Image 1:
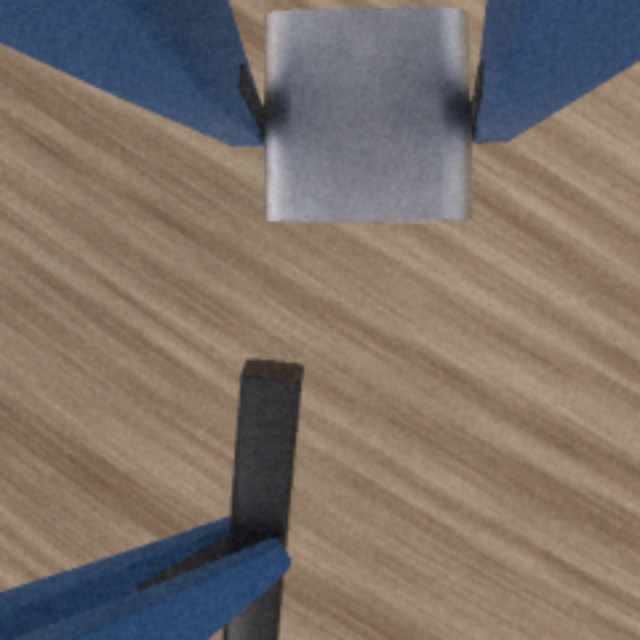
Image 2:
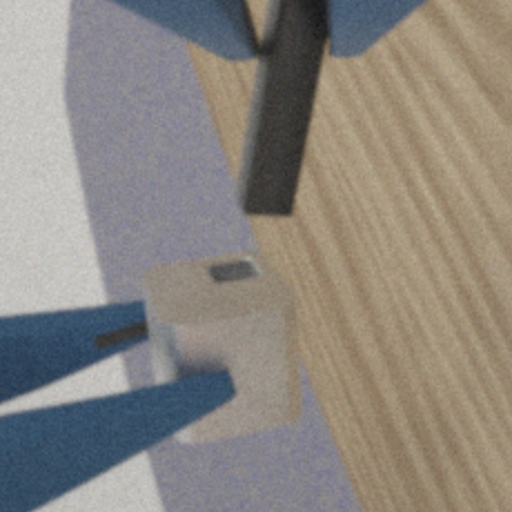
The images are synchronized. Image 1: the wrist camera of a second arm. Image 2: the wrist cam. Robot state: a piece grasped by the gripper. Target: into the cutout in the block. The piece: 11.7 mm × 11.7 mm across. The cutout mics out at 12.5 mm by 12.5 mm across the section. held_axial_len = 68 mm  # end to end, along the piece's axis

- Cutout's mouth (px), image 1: (412, 221)
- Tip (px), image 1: (273, 369)
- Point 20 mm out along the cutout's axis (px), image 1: (414, 327)
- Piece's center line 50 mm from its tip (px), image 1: (254, 589)
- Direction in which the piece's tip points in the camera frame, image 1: [0.12, -0.99, -0.10]
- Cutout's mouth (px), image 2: (233, 269)
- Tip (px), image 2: (262, 205)
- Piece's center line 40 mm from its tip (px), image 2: (294, 36)
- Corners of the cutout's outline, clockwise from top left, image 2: (205, 264), (248, 257), (261, 275), (216, 283)
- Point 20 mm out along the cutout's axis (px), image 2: (228, 200)
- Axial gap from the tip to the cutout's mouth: 0.028 m
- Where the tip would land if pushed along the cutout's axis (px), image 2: (269, 313)
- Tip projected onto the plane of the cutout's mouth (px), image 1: (271, 223)
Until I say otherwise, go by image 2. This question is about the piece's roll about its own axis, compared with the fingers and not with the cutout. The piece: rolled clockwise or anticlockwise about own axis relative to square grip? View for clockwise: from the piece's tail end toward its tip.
Anticlockwise
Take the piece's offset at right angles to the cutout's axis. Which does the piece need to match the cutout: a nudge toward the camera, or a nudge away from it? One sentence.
It needs a nudge away from the camera.
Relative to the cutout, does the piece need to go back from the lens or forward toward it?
Back from the lens, 26 mm.
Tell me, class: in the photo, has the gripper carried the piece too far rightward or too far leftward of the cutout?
It has carried it too far rightward.
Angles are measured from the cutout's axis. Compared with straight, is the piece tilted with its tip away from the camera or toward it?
It's tilted with its tip away from the camera.
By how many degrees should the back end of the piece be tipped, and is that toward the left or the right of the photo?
12°, toward the left.
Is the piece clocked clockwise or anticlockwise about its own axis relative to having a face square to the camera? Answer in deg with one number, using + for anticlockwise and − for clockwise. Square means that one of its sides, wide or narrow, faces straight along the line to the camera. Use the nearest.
18
